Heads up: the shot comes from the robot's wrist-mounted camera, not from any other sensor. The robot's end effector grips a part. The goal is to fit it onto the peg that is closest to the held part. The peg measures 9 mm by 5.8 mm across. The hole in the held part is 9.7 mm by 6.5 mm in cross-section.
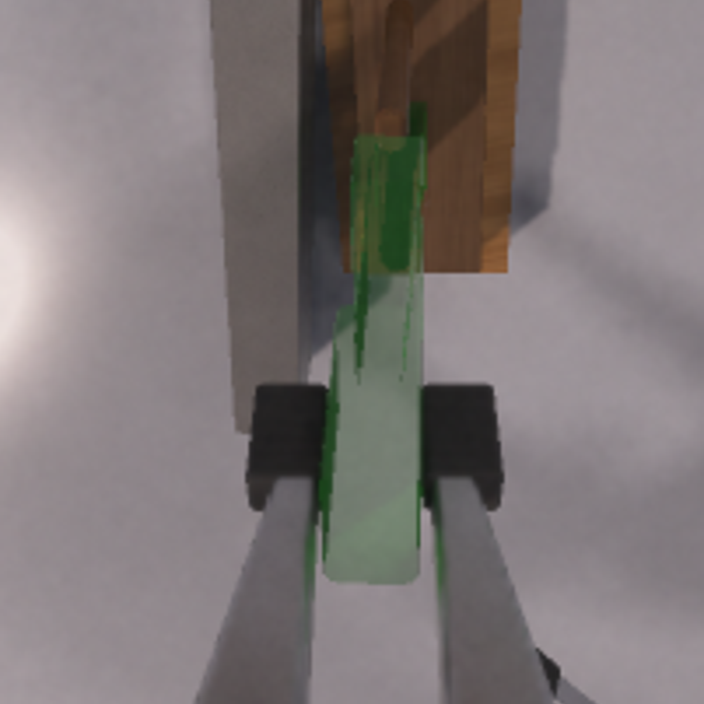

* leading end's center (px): (387, 172)
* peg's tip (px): (390, 132)
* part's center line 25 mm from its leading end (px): (383, 255)
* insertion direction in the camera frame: [0.05, -0.67, 0.74]
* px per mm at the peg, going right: 5.5
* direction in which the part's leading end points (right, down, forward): [0.03, -0.67, 0.74]
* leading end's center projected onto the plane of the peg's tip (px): (390, 140)
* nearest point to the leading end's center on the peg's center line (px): (388, 164)
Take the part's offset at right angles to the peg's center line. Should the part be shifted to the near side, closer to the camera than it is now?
Yes
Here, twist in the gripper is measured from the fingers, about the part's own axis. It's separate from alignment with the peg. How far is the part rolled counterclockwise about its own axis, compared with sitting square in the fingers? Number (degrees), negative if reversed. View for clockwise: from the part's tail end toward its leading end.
0.0
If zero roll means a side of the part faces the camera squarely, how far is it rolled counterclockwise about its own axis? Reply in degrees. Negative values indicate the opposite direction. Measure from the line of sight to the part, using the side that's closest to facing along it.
1.9
